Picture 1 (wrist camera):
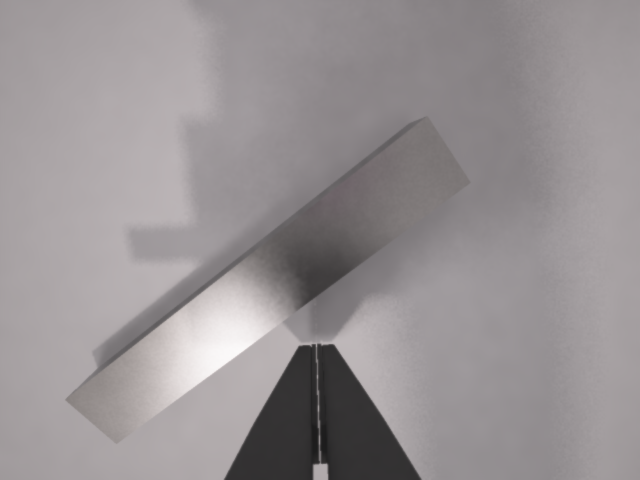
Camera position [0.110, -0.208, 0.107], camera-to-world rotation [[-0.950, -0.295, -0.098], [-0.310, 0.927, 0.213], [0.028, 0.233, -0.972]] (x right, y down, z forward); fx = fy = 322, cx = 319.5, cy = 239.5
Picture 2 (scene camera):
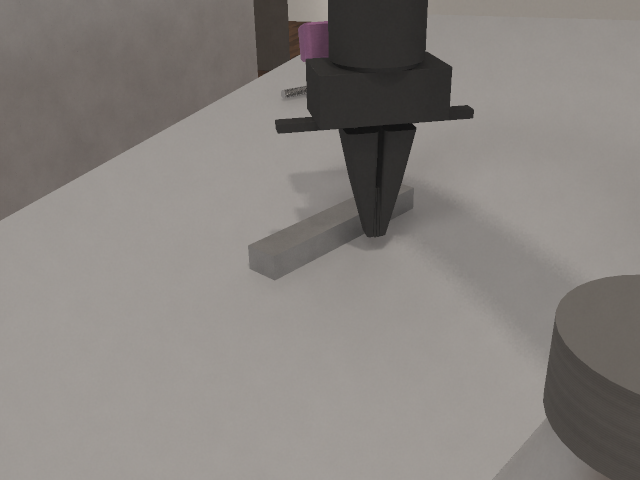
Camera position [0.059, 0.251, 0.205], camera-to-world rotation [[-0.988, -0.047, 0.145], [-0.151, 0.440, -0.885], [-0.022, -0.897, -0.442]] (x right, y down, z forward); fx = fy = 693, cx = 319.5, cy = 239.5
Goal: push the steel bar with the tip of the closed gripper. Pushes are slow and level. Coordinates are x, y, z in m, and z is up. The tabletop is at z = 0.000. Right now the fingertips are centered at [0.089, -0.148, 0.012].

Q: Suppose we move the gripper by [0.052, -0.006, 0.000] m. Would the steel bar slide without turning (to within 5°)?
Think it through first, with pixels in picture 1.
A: The push goes from [316, 359] to [166, 300].
In picture 1, it goes mostly left.
The center of mass is at [258, 288]. Projected to the push's height, it's at [257, 292].
The push's line passes below the center of mass.
Pushing left, below the center of mass, turns it clockwise.
Answer: No

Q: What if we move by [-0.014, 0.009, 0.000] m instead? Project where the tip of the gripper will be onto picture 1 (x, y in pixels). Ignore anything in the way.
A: [348, 390]
